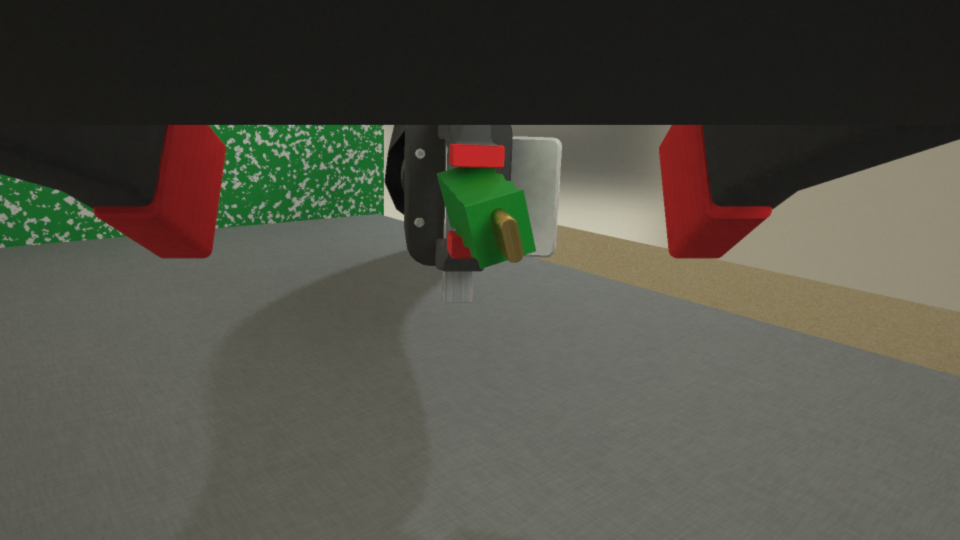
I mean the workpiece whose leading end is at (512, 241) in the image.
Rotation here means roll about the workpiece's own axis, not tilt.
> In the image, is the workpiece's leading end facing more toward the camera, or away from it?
Toward
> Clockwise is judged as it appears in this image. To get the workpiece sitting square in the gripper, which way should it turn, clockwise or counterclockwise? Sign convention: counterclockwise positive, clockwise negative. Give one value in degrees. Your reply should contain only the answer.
-17
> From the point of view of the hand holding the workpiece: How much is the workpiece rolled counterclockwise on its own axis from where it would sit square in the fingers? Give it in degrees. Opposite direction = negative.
-17
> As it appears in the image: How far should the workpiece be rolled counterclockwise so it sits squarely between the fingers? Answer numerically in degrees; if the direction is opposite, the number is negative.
-17
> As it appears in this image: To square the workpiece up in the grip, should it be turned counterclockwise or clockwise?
Clockwise
